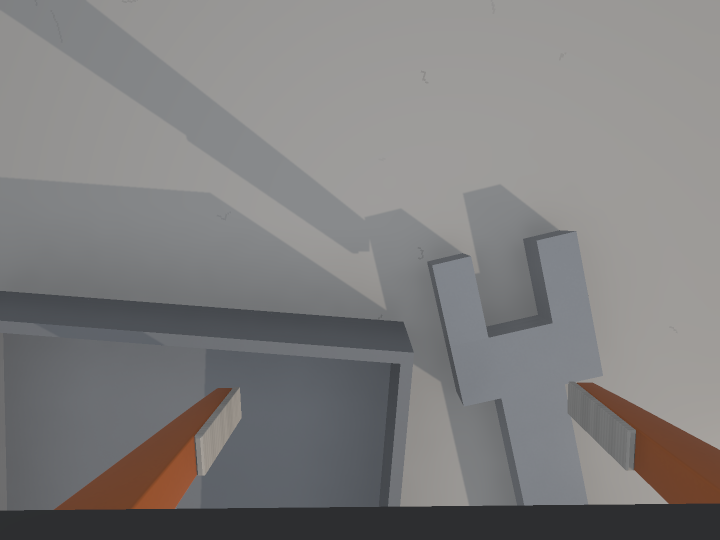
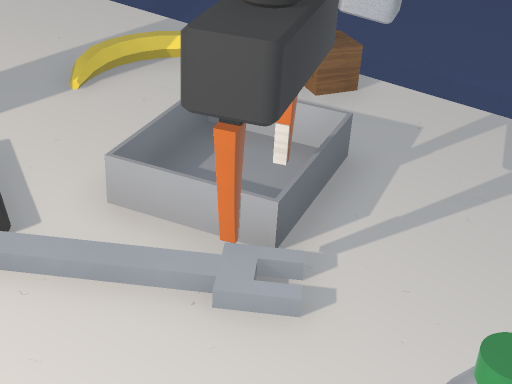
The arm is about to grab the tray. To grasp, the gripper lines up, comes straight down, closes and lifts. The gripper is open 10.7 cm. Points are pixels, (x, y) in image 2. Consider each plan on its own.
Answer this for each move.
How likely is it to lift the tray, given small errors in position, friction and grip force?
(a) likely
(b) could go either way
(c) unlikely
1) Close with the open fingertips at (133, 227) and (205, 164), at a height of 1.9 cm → a
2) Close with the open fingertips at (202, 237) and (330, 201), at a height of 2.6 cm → c
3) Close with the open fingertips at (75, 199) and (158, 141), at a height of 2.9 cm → b
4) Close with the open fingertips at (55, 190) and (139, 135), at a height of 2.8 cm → c
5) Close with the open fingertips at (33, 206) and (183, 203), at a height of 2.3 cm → c
